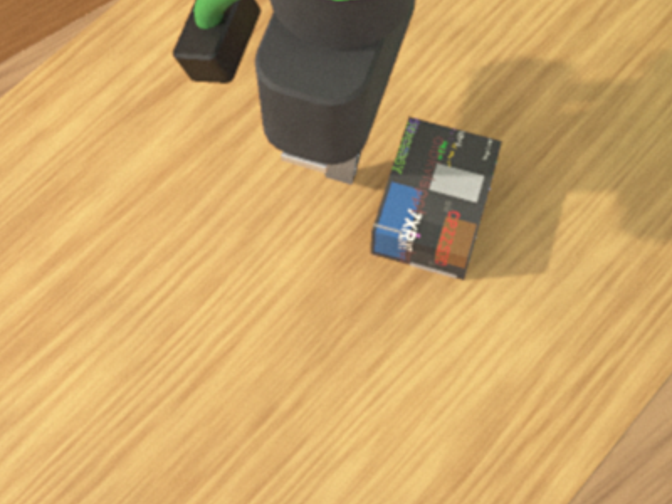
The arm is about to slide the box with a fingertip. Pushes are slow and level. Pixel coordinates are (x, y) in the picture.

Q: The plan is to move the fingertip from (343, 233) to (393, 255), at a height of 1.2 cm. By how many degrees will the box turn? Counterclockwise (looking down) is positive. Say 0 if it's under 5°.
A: 22

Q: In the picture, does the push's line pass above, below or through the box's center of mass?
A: Below it

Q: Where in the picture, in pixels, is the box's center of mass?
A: (436, 197)

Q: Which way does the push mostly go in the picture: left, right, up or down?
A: right
